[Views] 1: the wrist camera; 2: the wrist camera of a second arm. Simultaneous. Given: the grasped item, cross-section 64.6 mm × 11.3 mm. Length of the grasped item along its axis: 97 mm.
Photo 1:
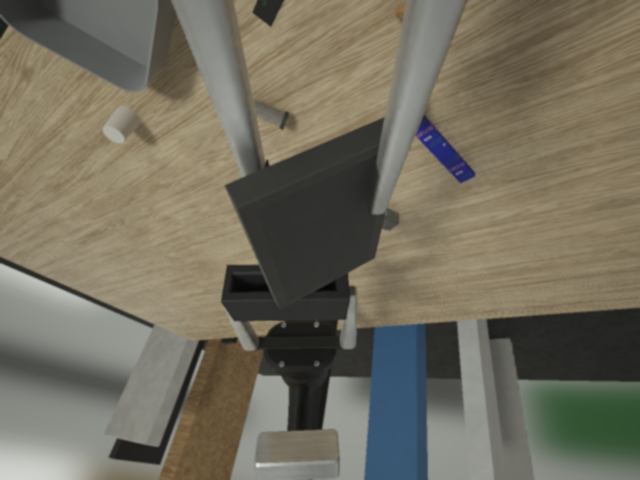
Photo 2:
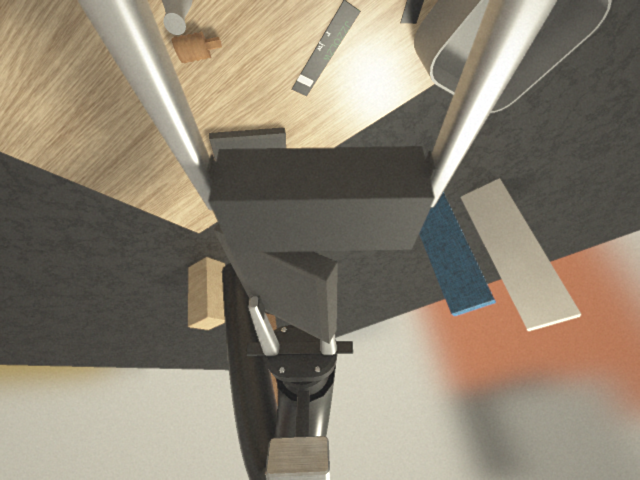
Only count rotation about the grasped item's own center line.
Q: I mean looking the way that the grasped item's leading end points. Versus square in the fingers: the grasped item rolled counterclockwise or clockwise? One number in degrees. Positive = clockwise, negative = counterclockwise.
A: -29
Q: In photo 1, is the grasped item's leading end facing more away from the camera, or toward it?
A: Away
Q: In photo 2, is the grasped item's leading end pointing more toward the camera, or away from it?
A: Toward
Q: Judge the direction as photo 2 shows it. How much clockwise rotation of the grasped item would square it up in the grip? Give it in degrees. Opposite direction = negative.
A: -29
